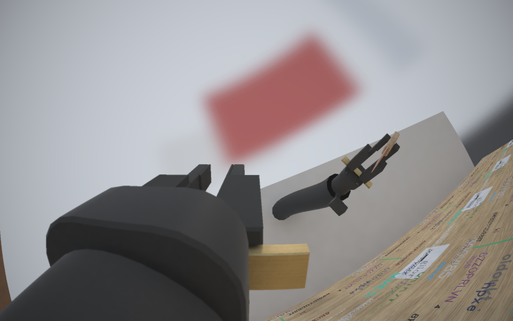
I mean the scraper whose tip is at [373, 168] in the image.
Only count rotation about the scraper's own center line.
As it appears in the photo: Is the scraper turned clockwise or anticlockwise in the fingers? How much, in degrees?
Anticlockwise, 16.8 degrees

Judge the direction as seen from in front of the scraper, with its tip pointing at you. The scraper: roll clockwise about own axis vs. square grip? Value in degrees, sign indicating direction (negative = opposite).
-16.8

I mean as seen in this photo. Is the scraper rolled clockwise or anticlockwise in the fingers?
Anticlockwise
